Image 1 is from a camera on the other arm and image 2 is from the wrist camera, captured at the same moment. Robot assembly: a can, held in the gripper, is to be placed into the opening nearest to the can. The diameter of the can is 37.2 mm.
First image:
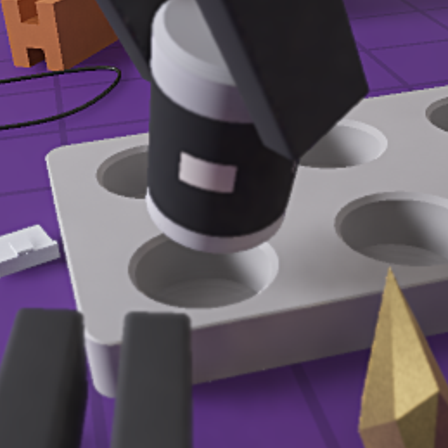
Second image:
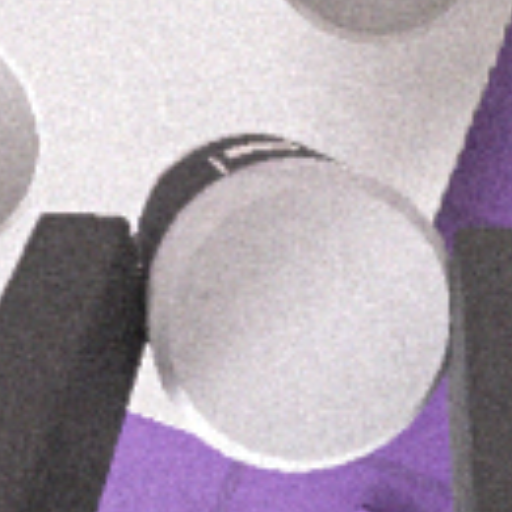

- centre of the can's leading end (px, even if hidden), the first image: (215, 207)
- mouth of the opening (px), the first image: (202, 263)
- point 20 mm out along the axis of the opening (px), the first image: (200, 199)
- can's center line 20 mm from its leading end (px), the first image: (224, 146)
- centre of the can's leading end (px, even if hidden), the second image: (248, 245)
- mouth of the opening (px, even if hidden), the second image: (260, 257)
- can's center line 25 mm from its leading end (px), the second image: (275, 278)
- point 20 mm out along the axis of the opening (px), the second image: (245, 278)
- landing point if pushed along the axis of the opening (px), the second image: (259, 230)
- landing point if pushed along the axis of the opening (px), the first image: (216, 257)

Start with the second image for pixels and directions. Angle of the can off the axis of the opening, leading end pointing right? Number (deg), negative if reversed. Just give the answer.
-16

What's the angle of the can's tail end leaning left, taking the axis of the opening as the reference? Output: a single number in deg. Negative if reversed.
-16

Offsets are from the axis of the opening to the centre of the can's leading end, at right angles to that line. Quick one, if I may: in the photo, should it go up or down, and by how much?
Down, 4.8 mm

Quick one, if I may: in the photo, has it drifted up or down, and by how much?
Up, 4.8 mm

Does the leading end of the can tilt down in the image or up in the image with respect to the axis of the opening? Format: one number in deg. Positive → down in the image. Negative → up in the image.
-2

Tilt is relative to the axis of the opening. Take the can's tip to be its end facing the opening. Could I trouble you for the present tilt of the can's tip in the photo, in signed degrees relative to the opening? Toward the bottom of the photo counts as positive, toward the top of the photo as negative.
-2°

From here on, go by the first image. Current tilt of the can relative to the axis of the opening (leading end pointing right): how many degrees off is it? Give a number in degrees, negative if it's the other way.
-7
